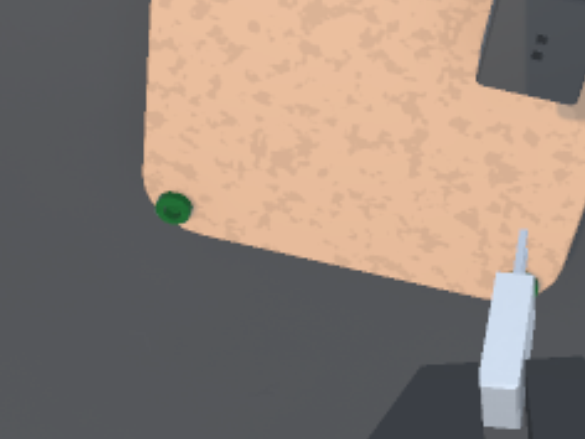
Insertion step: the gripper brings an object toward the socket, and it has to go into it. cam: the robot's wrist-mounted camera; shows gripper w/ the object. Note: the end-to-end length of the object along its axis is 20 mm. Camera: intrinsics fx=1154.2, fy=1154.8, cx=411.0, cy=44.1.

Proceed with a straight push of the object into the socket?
No. Swing the object's back end 3° right, pivoting on its leading end. Roll it 14° clockwise, as seen from its back end. Then push it straight in.
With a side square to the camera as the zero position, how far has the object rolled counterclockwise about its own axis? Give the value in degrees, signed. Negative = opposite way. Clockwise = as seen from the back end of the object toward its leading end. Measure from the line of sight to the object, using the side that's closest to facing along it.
+7
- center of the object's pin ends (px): [524, 241]
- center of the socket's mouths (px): [539, 48]
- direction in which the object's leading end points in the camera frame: [0.18, -0.58, 0.79]
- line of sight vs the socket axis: 35°
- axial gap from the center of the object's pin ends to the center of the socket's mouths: 3.41 cm
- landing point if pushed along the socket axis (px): [540, 48]
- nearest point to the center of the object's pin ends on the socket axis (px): [523, 241]
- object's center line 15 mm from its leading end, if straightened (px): [514, 358]
